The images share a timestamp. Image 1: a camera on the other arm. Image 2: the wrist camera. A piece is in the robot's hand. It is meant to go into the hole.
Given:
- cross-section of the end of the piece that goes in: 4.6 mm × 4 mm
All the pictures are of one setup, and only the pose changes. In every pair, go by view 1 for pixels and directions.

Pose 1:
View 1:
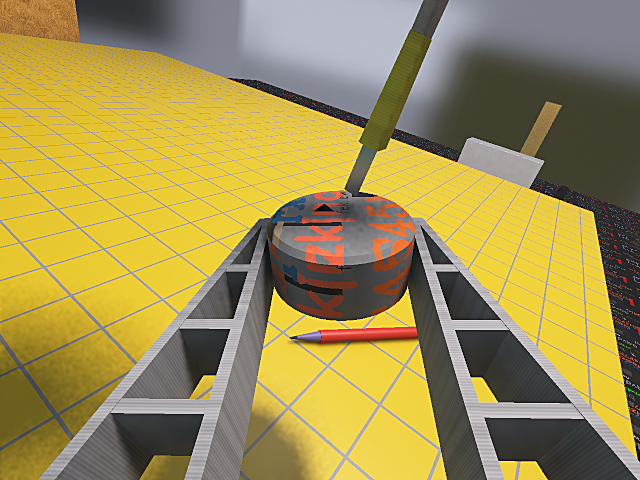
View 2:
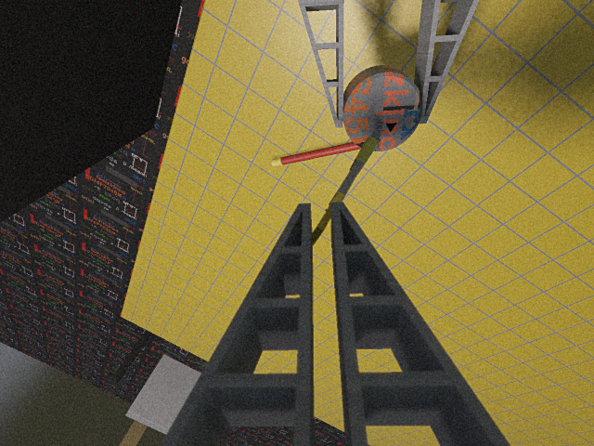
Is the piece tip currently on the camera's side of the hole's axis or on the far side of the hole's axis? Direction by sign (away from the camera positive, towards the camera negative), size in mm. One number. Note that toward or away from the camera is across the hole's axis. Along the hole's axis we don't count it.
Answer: 2.7
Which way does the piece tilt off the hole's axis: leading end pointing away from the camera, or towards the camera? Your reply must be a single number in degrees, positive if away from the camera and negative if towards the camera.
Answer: 1
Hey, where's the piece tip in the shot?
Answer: (352, 192)

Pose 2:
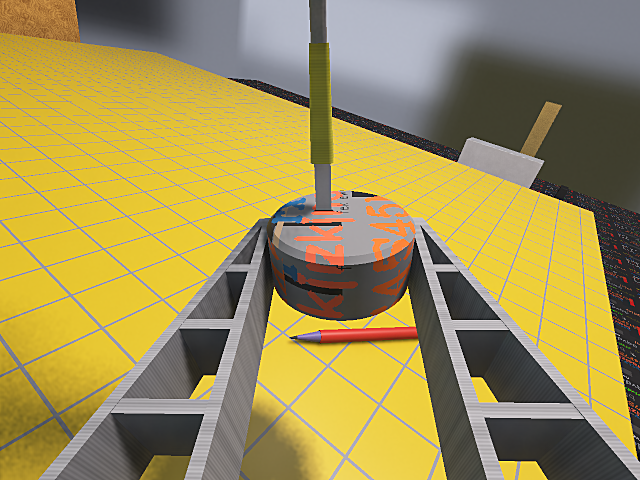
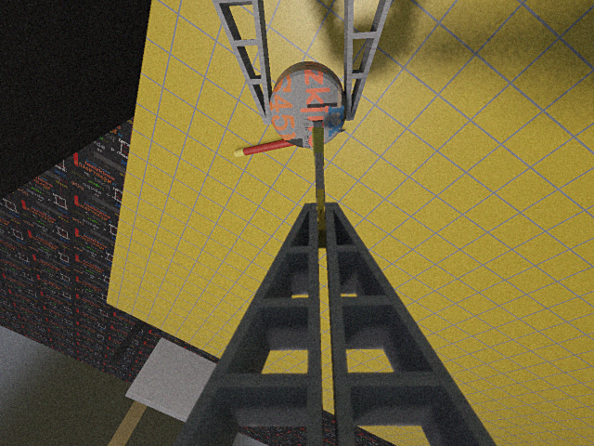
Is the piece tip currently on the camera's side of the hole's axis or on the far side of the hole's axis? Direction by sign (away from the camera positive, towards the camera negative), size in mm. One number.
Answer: 0.0
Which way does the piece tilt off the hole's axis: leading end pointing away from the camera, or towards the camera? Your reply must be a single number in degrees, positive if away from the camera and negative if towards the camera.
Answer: 0
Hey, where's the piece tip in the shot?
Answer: (323, 208)
